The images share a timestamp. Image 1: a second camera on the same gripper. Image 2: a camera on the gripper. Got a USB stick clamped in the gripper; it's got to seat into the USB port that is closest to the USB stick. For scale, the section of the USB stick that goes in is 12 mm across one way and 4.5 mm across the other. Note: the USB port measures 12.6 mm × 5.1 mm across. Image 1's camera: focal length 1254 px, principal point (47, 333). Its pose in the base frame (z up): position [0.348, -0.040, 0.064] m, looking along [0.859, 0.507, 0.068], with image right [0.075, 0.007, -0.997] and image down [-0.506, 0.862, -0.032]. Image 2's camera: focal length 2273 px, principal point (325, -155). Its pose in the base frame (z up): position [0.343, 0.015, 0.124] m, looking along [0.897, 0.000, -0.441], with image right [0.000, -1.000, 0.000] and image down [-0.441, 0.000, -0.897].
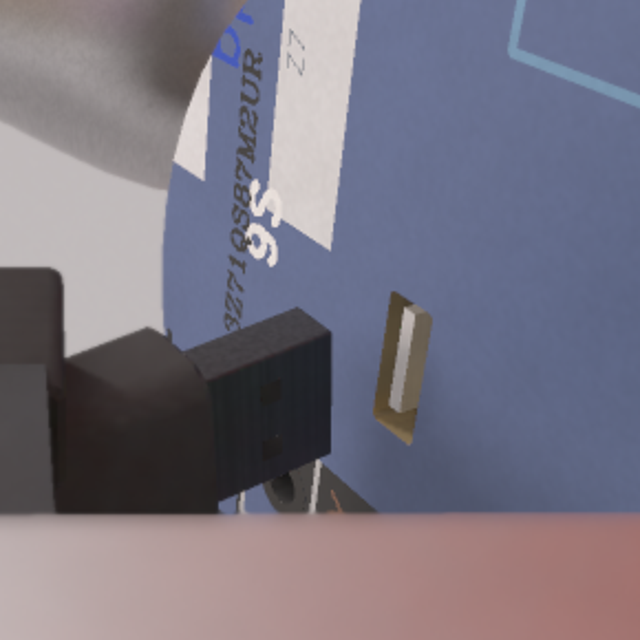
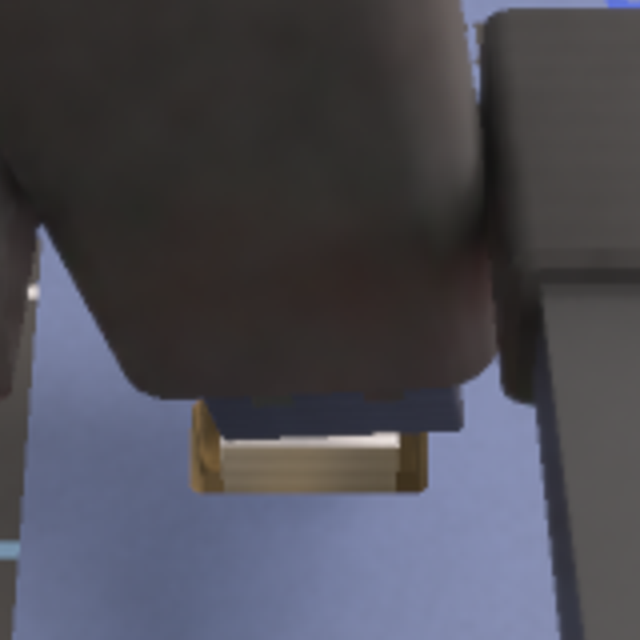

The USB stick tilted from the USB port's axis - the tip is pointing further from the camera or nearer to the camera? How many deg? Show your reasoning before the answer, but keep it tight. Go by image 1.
Tip at (316, 380)
20 mm back along its center line: (92, 473)
If it were straight, that would be at (91, 447)
The difference has a component of 9.0 px further from the camera
At about 5.2 px/mm, that's 9.0 / 5.2 = 1.7 mm
Its back end leans asin(1.7 / 20) = 5° that way, so its tip points nearer to the camera
Answer: nearer, 5°
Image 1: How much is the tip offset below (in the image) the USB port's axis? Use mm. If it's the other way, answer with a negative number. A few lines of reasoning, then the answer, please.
Tip at (316, 380), USB port at (401, 368)
Gap along the axis ≈ 9.1 mm
Pushed straight in, it lands at (407, 353)
Its miss has a component of 12.6 px toward the top of the picture
Scale that way ≈ 12.26 px/mm
Offset = 12.6 / 12.26 = 1.0 mm
Answer: -1.0
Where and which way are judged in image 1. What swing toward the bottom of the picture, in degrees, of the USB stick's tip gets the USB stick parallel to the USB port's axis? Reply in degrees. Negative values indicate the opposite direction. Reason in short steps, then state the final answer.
Tip at (316, 380)
20 mm back along its center line: (92, 473)
If it were straight, that would be at (91, 447)
The difference has a component of 25.2 px toward the bottom of the picture
At about 13.7 px/mm, that's 25.2 / 13.7 = 1.8 mm
Its back end leans asin(1.8 / 20) = 5° that way, so its tip points toward the top of the picture
Answer: 5
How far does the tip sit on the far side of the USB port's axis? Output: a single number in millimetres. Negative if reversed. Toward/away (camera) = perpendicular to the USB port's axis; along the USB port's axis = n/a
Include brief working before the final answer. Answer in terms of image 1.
Image 1: tip at (316, 380), USB port at (401, 368)
Image 2: tip at (342, 393), USB port at (308, 445)
Let g be the gap along the axis, d the offset away from image 1's camera, and s the offset downward in image 1
s ≈ -1.0 mm
In image 1 it looks 6.4 mm out along the axis: 0.8 g + 0.6 d = 6.4
In image 2 it looks 1.7 mm across the axis (right is positive): -0.62 d - 0.79 s = 1.7
Solving: g = 9.1 mm, d = -1.5 mm
Answer: -1.5
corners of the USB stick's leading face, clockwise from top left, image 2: (223, 356), (461, 344), (464, 432), (221, 443)
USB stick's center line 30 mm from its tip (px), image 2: (248, 117)
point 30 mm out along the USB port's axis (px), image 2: (304, 209)
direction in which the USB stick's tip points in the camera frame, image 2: [0.13, 0.55, 0.82]
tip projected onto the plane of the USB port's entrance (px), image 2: (341, 454)
